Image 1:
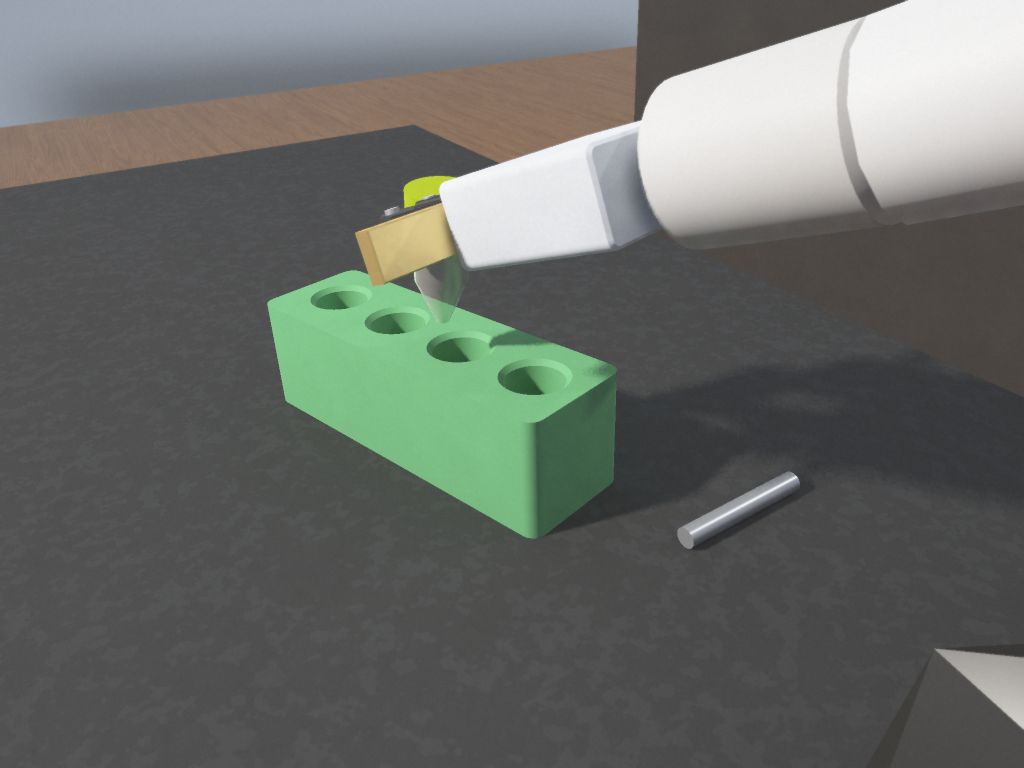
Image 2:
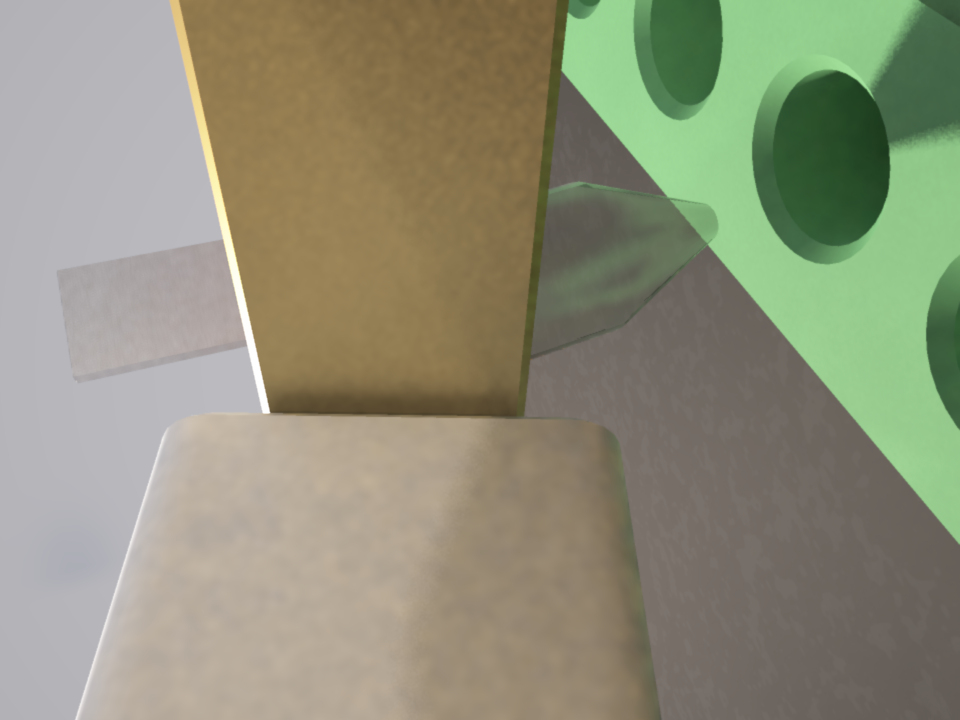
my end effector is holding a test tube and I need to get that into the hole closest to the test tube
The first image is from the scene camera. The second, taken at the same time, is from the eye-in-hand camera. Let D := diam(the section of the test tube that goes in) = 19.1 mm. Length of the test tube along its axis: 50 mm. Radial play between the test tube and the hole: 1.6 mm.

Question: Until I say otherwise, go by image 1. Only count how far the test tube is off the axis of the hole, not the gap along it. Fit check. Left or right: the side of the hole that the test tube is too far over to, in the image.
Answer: Left

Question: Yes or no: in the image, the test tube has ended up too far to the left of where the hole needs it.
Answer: Yes

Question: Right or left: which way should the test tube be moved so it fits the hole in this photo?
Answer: right

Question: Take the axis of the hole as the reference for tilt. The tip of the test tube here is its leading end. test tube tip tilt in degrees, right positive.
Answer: -2

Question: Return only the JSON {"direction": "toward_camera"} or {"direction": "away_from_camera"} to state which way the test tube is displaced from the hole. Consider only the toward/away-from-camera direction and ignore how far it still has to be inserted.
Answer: {"direction": "toward_camera"}

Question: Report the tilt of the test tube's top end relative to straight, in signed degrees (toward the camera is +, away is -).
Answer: +5°

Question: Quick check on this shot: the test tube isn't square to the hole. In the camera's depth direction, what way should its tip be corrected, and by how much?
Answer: Toward the camera, 5°

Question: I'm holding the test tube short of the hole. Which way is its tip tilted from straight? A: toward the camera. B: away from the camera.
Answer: B
